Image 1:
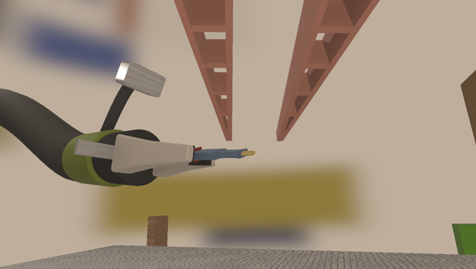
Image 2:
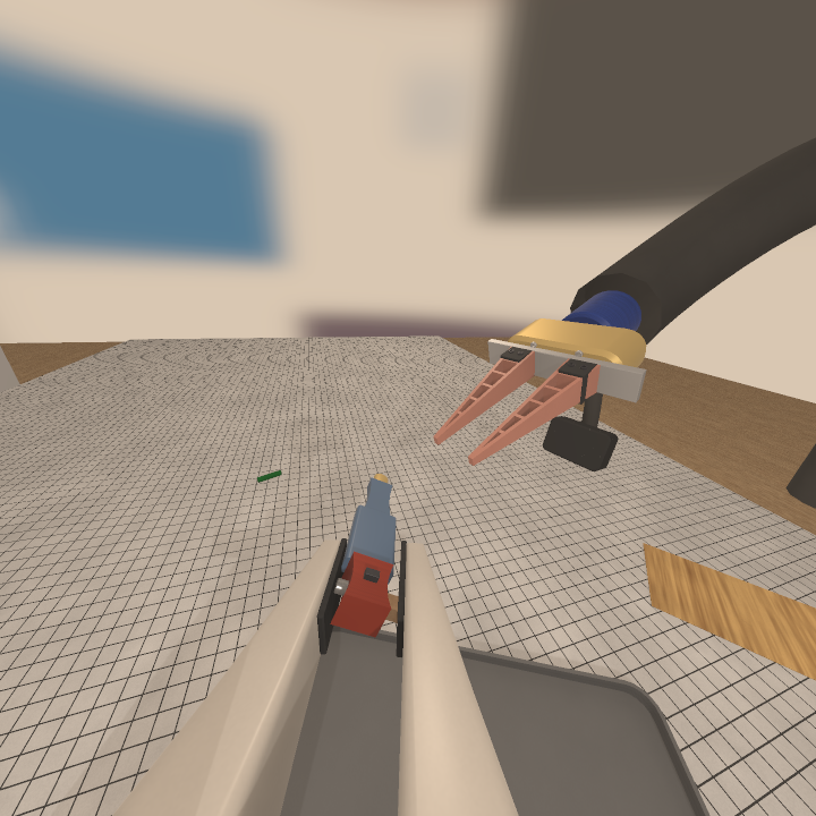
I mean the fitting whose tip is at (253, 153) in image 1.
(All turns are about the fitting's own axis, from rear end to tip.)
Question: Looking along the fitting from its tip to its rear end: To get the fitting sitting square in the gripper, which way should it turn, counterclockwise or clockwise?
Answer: clockwise
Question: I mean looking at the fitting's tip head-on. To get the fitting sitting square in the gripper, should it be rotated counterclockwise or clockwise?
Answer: clockwise
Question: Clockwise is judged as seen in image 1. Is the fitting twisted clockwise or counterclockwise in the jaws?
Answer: counterclockwise
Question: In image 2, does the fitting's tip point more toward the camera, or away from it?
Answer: away
